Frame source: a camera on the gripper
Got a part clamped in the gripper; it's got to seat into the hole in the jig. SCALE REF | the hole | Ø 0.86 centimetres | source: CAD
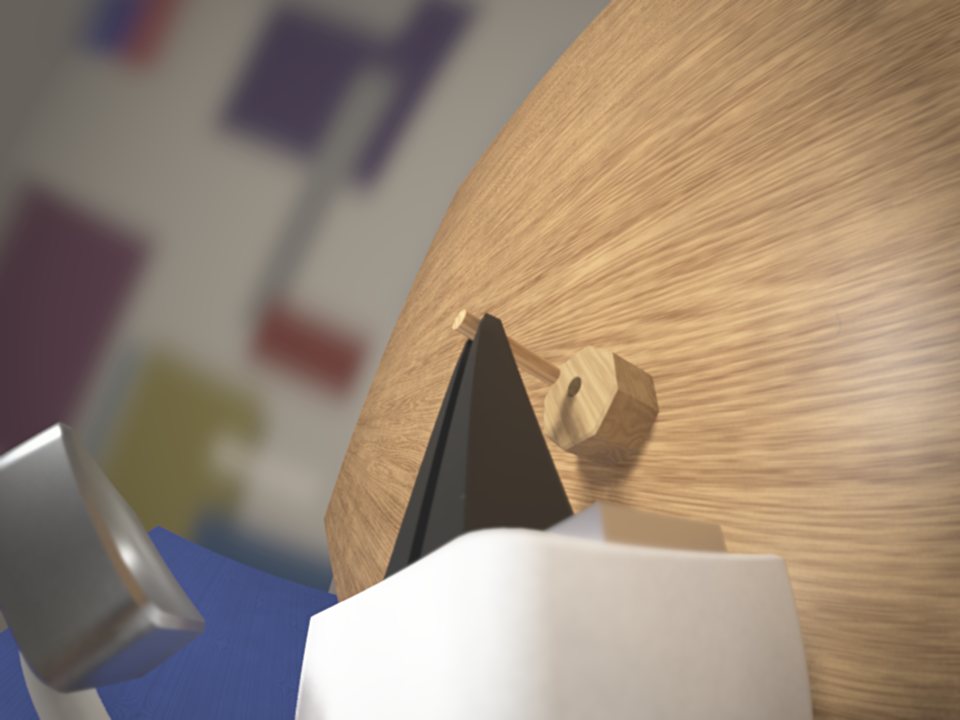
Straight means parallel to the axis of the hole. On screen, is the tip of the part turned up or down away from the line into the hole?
down
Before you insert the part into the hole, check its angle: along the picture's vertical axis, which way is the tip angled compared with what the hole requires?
Down
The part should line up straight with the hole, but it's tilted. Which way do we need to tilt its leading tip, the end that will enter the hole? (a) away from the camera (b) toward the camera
b
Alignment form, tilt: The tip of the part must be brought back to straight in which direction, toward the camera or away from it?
The tip must be brought back 3° toward the camera.
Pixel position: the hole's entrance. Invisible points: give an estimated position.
[573, 386]
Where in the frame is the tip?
[553, 376]
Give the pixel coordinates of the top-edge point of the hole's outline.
[578, 377]
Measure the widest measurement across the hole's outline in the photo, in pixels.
22 px
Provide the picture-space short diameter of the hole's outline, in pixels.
12 px
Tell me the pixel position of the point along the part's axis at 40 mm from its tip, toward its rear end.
[468, 324]
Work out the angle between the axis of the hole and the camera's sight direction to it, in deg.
56°
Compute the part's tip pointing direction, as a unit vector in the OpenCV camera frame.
[0.80, 0.45, 0.39]
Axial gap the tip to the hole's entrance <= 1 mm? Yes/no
no
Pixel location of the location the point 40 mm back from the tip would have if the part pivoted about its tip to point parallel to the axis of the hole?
[461, 332]
